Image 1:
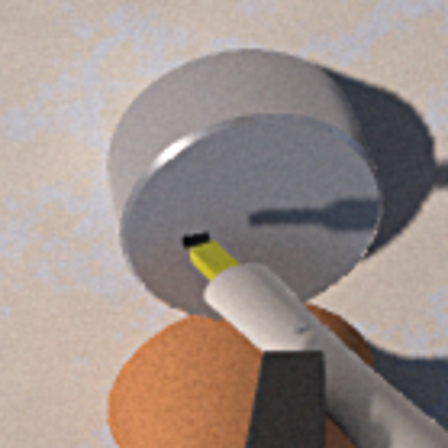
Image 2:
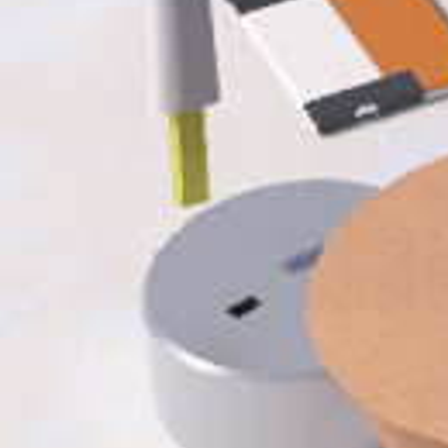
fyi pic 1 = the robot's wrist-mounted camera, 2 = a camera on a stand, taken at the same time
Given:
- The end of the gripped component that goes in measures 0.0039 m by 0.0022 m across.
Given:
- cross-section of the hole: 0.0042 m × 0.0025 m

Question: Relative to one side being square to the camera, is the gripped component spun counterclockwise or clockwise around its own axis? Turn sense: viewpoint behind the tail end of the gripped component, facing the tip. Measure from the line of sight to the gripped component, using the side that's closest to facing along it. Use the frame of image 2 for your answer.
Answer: Counterclockwise

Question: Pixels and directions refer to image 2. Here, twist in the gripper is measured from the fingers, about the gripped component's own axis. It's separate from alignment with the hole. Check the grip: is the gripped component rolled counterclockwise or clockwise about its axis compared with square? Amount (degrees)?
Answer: Hard to tell from this view: probably between 22° clockwise and 12° counterclockwise. I'd look again from closer, or from another side.

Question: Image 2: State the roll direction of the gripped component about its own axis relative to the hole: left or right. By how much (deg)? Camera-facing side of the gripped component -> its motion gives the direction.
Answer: Can't tell exactly from this view: probably between 14° left and 21° right. A closer look or another angle would help.

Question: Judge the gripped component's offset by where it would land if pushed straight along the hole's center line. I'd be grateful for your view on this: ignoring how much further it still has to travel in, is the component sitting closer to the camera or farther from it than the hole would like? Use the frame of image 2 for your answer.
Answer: farther

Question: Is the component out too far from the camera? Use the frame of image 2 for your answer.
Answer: Yes

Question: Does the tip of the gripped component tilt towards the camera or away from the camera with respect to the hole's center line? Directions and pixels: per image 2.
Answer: Towards

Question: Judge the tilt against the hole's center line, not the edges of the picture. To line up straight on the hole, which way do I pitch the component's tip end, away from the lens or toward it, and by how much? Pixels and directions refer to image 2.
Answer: Away from the lens, 22°

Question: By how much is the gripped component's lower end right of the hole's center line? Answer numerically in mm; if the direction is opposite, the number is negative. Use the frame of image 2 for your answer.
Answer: -4.9

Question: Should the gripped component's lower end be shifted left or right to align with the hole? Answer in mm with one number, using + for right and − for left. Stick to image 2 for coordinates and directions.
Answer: 4.9
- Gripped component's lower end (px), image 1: (202, 251)
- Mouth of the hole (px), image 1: (196, 240)
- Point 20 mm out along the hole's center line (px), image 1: (220, 334)
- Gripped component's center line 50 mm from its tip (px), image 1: (370, 411)
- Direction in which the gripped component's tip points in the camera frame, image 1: [-0.41, -0.42, 0.81]
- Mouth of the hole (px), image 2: (244, 307)
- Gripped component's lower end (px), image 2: (191, 203)
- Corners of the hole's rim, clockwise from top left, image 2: (224, 310), (251, 295), (263, 304), (236, 319)
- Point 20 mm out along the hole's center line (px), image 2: (229, 181)
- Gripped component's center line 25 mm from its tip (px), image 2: (179, 9)
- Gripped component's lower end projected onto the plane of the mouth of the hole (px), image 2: (201, 277)
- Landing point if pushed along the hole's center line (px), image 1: (188, 196)

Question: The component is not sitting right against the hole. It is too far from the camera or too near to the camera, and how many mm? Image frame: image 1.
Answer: Too near to the camera, by 8.7 mm.

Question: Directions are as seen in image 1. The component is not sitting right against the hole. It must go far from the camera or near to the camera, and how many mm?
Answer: Far from the camera, by 8.7 mm.
